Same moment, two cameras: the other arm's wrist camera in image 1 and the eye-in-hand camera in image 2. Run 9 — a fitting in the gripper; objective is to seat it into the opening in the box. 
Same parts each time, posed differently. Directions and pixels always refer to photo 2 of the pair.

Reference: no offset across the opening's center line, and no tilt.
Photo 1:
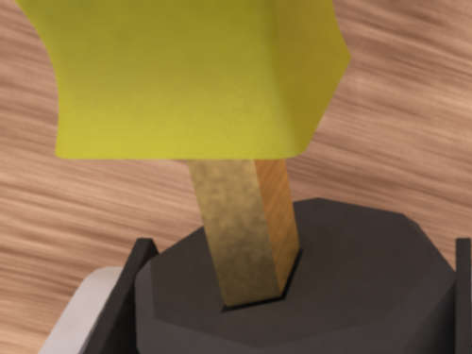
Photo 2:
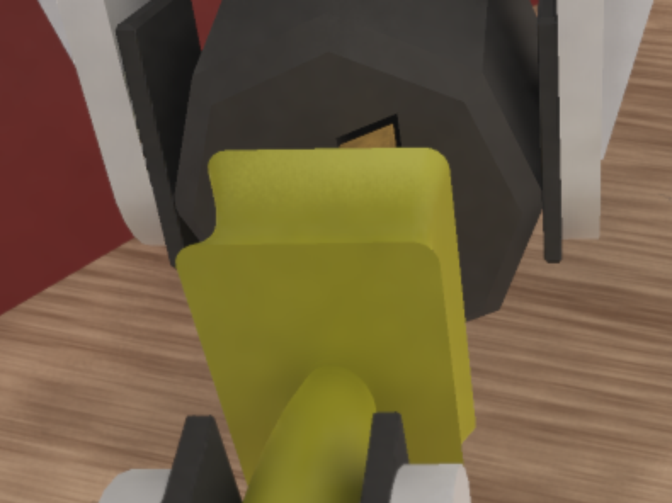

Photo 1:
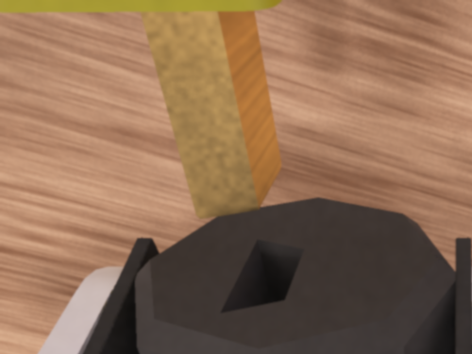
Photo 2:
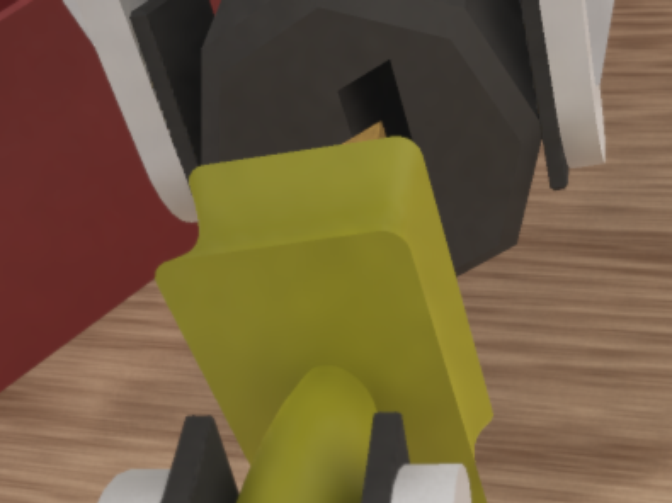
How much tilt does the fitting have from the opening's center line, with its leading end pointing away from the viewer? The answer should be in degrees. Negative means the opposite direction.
0
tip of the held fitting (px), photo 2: [375, 189]
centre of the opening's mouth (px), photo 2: [381, 136]

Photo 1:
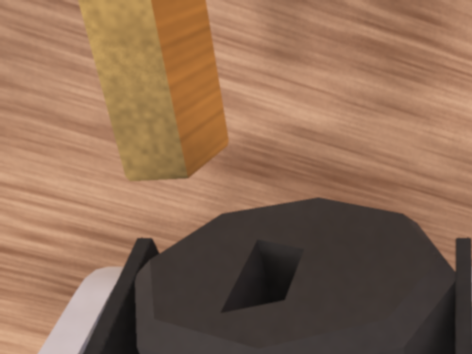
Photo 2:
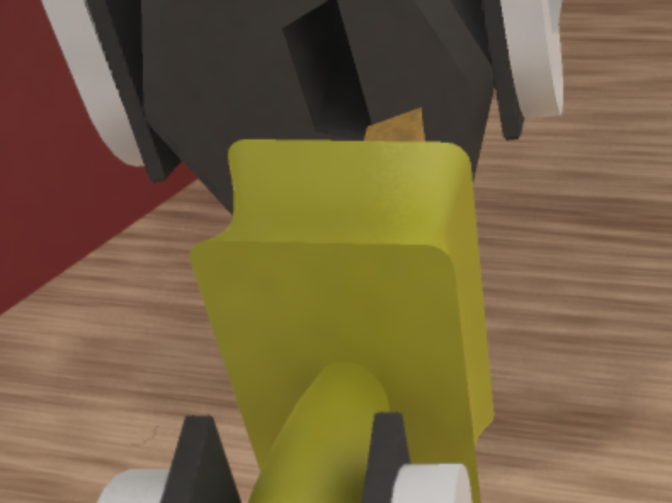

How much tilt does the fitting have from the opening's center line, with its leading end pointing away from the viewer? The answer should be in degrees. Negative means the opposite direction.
-2
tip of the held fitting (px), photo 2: [403, 172]
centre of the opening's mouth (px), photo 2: [328, 78]

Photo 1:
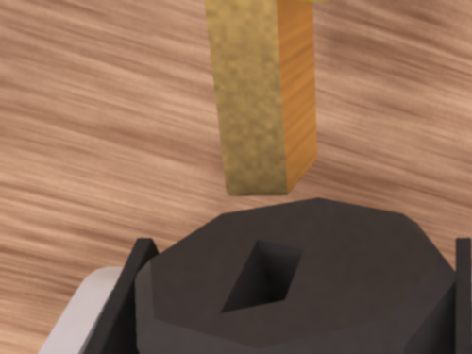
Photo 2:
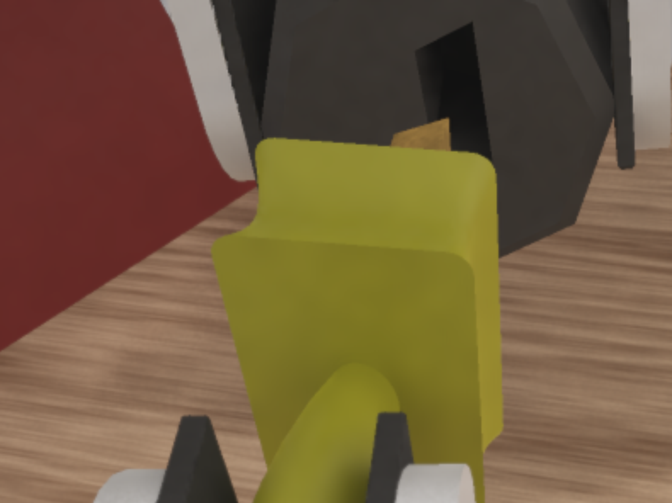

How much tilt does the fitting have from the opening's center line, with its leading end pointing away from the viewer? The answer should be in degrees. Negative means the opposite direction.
-3
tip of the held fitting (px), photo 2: [427, 181]
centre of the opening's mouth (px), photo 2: [454, 101]

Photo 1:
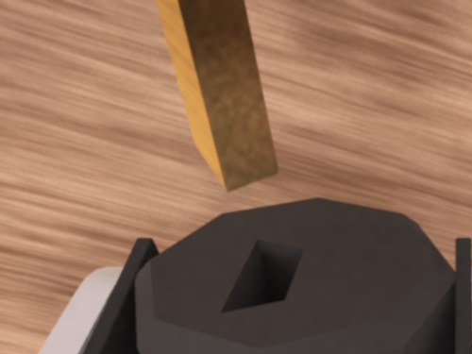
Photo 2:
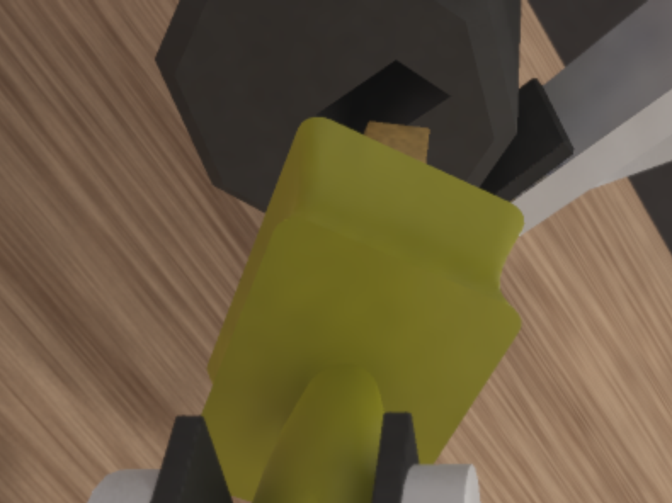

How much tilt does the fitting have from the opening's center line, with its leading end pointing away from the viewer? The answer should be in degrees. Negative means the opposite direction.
-2
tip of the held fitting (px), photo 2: [376, 173]
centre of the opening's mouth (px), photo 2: [374, 111]
